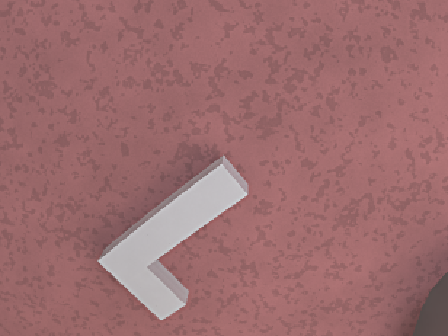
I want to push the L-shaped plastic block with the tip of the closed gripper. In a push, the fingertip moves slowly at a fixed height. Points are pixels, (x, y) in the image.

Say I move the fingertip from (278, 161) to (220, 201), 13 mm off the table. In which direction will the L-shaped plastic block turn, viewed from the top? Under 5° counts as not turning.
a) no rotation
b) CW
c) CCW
a
